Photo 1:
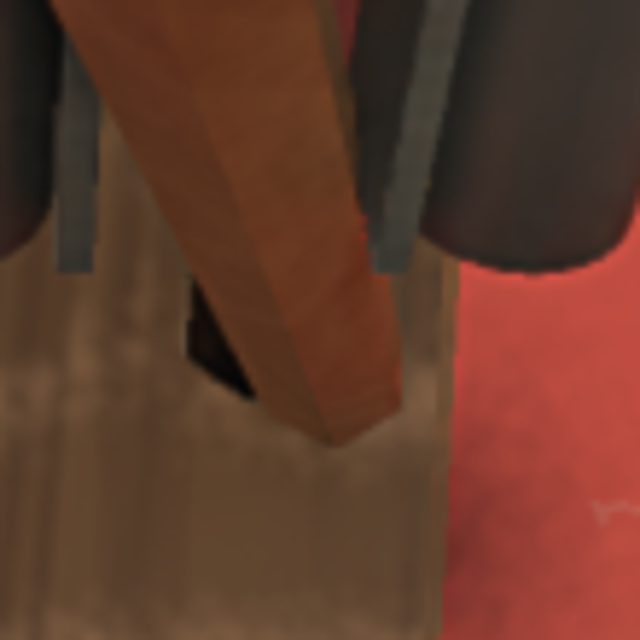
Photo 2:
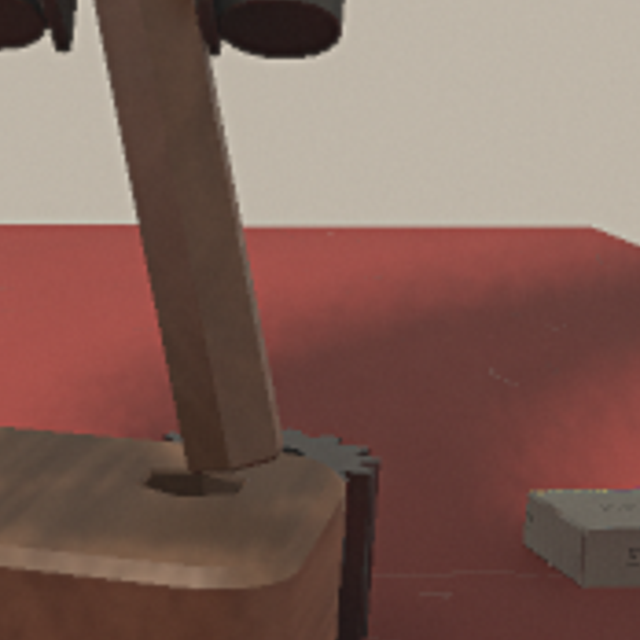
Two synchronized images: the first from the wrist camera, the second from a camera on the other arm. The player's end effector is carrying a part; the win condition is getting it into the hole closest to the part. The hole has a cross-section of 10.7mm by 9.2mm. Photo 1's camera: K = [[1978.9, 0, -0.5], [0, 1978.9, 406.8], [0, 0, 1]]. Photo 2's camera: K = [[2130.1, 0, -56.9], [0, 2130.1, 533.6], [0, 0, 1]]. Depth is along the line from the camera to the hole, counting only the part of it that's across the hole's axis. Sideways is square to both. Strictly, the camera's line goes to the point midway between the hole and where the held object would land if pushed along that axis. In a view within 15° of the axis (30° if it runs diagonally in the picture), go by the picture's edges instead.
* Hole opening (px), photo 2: [191, 481]
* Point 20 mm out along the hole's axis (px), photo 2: [201, 280]
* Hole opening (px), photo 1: [255, 324]
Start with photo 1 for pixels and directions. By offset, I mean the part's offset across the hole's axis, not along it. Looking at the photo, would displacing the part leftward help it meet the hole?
Yes
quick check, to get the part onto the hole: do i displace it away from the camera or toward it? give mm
away from the camera, 1 mm
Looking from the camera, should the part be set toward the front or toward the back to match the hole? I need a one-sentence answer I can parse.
It should be set toward the back.
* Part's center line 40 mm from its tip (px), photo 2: [154, 42]
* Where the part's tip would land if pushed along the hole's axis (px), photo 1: [326, 388]
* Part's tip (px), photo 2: [237, 461]
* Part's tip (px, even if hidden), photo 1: [334, 377]
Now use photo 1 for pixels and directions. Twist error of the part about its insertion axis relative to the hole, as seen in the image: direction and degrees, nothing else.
counterclockwise 6°
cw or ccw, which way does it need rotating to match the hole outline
cw
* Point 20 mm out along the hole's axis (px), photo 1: [298, 238]
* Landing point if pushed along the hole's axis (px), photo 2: [235, 497]
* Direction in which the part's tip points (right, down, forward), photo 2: [0.22, 0.95, 0.21]
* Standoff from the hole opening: 4 mm
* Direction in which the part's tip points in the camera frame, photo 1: [0.24, 0.22, 0.94]
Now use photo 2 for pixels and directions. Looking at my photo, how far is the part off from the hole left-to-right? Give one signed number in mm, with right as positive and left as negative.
+4 mm
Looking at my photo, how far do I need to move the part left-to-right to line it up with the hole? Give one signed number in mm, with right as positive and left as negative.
-4 mm
